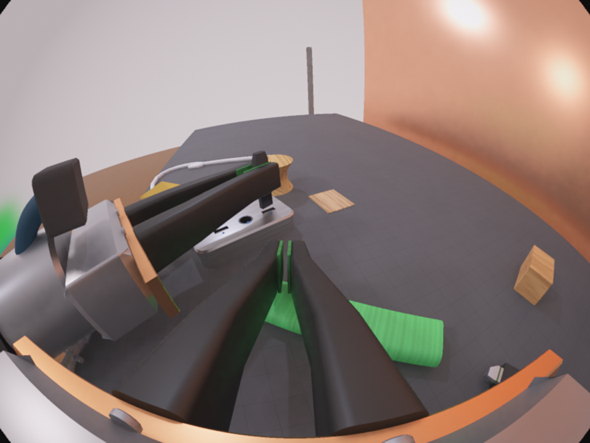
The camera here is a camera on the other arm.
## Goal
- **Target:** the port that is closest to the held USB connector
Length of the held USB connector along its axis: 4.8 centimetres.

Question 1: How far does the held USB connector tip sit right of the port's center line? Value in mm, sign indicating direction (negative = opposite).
-1
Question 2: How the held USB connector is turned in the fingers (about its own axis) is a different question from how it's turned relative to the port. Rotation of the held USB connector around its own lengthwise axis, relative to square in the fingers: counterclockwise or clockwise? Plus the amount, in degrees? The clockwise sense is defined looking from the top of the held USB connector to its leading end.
Unclear from this view: somewhere between 15.0 degrees clockwise and 18.0 degrees counterclockwise. A closer look or another angle would help.
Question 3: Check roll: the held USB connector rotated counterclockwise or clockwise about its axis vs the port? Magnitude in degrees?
Can't tell exactly from this view: probably between 7.0 degrees clockwise and 26.0 degrees counterclockwise. I'd look again from closer, or from another side.
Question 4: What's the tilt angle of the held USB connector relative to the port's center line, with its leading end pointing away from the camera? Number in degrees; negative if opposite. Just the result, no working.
-2.4
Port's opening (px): x=268, y=210
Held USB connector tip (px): x=266, y=206
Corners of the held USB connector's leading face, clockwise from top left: x=259, y=208, x=269, y=202, x=273, y=203, x=263, y=209
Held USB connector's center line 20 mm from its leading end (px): x=263, y=184
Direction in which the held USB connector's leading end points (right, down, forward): [0.07, 0.84, 0.54]
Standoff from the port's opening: 4 mm
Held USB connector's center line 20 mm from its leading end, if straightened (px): x=263, y=185
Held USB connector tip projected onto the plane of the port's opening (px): x=267, y=210
